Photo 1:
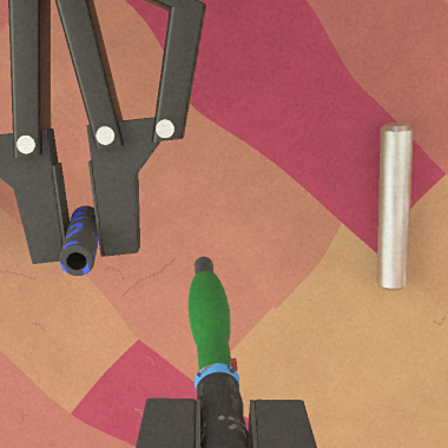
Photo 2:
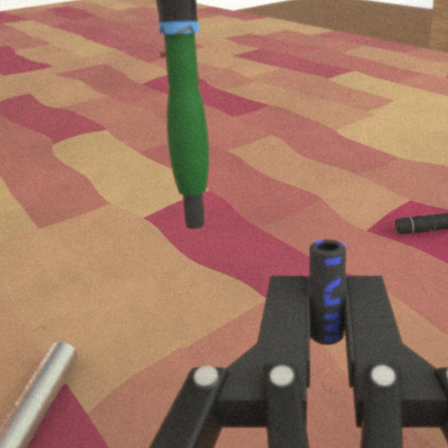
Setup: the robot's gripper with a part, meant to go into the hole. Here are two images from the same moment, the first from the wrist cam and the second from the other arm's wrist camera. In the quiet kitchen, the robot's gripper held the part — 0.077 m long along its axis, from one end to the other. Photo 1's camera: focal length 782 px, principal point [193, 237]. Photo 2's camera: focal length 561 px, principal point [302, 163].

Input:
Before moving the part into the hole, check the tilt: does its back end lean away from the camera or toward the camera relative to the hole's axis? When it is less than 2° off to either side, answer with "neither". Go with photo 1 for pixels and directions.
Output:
neither

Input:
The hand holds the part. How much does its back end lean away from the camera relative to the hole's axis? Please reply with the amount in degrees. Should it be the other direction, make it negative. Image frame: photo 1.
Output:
+1

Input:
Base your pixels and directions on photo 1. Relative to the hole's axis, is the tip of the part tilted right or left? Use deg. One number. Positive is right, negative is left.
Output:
-2

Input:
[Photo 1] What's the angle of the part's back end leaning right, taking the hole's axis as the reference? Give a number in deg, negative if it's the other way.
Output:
+2

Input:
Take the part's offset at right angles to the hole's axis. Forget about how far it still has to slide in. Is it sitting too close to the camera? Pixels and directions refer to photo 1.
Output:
Yes

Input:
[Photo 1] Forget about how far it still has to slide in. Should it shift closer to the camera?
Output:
No

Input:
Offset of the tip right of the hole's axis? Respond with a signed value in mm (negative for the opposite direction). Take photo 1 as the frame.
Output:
+30.7

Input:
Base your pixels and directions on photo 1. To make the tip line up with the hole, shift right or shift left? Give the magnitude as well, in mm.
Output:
left, 30.7 mm
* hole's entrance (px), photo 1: [76, 261]
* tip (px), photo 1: [203, 263]
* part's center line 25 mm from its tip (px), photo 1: [210, 323]
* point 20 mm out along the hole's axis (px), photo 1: [65, 304]
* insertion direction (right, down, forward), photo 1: [-0.01, -0.46, 0.89]
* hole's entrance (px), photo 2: [327, 246]
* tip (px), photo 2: [195, 225]
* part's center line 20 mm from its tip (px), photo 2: [188, 142]
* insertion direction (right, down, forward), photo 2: [0.00, 0.96, 0.28]
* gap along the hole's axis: 4.3 mm
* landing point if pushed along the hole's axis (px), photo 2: [196, 242]
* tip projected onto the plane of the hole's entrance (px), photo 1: [203, 254]

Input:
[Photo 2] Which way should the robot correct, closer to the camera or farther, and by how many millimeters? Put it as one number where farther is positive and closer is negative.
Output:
-4.3 mm

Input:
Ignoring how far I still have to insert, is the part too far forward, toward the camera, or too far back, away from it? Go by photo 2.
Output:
It's too far back.
